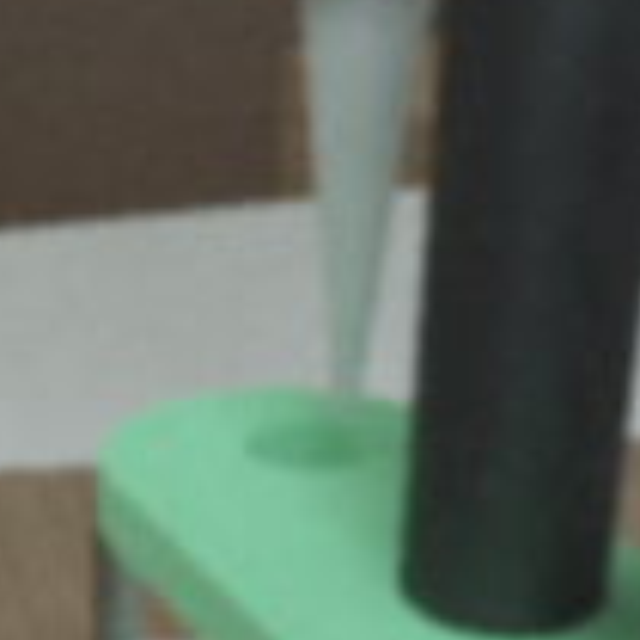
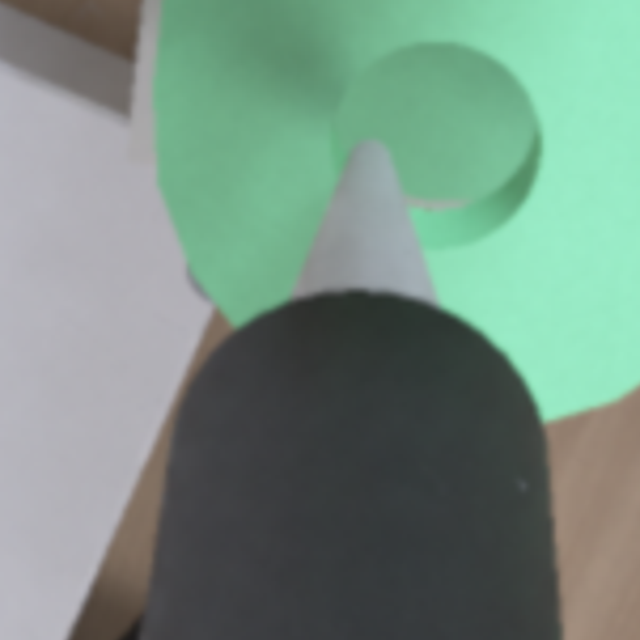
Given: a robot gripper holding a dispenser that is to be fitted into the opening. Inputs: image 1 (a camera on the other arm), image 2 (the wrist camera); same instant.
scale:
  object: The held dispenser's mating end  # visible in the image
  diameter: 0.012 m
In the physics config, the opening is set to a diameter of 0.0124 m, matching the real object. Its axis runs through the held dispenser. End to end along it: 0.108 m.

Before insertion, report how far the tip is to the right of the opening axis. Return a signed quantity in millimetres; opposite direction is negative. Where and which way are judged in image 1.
3.4
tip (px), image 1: (344, 408)
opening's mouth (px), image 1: (307, 447)
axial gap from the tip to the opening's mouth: 3.3 mm
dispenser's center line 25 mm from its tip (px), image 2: (363, 334)
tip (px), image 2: (369, 159)
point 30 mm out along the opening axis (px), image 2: (439, 347)
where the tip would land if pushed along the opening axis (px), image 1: (342, 441)
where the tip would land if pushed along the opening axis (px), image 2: (370, 140)

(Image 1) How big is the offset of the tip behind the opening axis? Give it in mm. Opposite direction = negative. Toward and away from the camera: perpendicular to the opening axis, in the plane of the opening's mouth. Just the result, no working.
1.9

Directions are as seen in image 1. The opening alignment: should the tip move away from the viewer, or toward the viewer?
toward
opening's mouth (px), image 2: (436, 147)
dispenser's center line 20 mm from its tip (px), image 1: (355, 198)
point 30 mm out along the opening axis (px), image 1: (324, 129)
